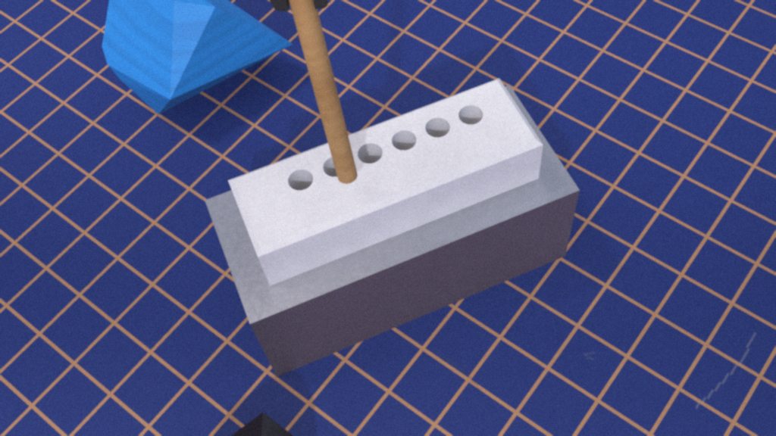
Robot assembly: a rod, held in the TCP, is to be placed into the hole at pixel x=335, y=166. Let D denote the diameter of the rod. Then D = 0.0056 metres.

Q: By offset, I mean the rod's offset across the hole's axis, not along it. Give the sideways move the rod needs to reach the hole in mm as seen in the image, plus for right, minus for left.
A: -2.8 mm
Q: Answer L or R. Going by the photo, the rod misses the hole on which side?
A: R
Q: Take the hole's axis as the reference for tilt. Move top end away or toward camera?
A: toward
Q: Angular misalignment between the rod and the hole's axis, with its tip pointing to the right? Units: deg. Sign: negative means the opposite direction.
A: 2
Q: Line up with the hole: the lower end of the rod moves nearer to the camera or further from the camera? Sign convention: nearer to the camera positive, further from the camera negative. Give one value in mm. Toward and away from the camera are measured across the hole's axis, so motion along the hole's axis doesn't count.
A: -9.9
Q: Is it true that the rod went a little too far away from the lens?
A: No
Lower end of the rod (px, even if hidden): (348, 177)
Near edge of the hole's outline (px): (337, 176)
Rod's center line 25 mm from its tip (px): (331, 115)
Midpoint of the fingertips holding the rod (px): (302, 2)
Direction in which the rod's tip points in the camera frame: [0.12, 0.60, 0.79]
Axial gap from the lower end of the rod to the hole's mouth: 7.3 mm
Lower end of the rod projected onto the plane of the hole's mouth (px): (350, 192)
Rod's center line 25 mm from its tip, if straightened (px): (336, 121)
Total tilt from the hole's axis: 6°
